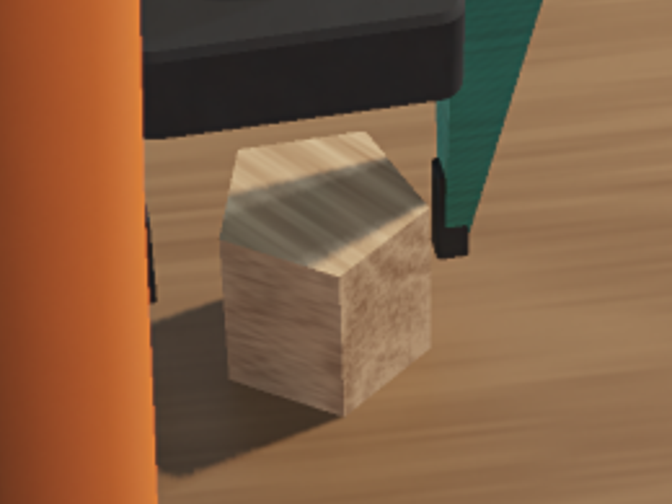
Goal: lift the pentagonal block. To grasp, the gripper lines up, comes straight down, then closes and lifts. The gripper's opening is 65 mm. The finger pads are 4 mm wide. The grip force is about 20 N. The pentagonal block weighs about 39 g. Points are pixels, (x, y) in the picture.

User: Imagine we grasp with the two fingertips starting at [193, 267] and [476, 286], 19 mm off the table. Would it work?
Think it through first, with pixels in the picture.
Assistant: Way in: clear.
The fingers overlap it by 26 mm from their tips.
Width at the pads: 44 mm
Once gripped, the pads press on it about 5° from head-on.
Weight: about 39 g
Center of mass: [321, 271], 3 mm horizontally from the middle of where it's gripped
The pads can hold that.
Answer: Yes.
